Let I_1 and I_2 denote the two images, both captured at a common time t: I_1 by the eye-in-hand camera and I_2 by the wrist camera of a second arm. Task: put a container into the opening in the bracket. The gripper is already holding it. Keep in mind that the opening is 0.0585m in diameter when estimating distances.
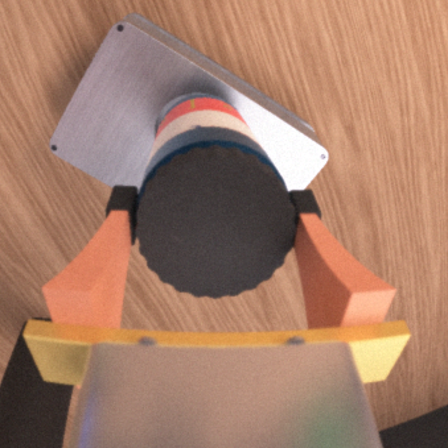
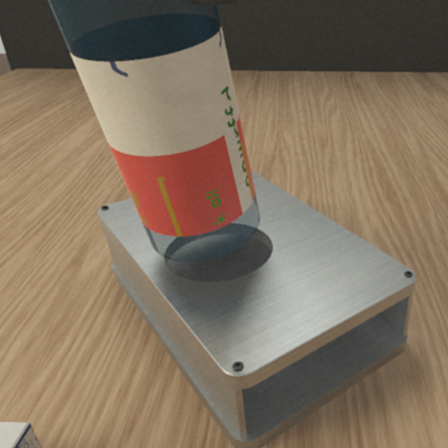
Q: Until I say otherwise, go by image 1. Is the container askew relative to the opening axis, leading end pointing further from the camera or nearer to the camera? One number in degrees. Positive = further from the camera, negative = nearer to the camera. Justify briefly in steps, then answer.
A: If it were straight, the container would be seen about 24° from end-on
It's seen about 14° from end-on
Its back end leans 24 - 14 = 10° nearer to the camera, so its leading end points further from the camera
Final answer: +10
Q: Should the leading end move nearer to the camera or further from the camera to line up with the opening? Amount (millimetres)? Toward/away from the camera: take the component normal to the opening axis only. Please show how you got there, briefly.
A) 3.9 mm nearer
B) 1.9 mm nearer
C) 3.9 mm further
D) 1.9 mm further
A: Image 1: leading end at [202, 138], opening at [197, 133]
Image 2: leading end at [206, 227], opening at [219, 249]
Let g be the gap along the axis, d the offset away from image 1's camera, and s the offset to the right in image 1
s ≈ 3.7 mm
In image 1 it looks 2.5 mm out along the axis: 0.39 g + 0.92 d - 0.02 s = 2.5
In image 2 it looks 12.6 mm out along the axis: 0.84 g + 0.45 d + 0.3 s = 12.6
Solving: g = 15.8 mm, d = -3.9 mm
Final answer: C
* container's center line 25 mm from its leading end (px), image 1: [204, 148]
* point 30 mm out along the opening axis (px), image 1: [196, 153]
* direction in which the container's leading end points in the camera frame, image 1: [-0.08, -0.23, 0.97]
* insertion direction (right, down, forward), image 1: [-0.04, -0.40, 0.92]
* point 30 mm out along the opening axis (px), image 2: [213, 201]
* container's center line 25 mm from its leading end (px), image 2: [194, 188]
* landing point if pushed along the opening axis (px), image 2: [210, 251]
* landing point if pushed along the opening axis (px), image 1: [202, 128]
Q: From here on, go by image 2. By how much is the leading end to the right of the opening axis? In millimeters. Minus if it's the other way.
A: -5.3
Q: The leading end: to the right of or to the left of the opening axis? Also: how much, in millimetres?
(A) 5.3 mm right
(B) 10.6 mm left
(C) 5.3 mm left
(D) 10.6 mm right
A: C
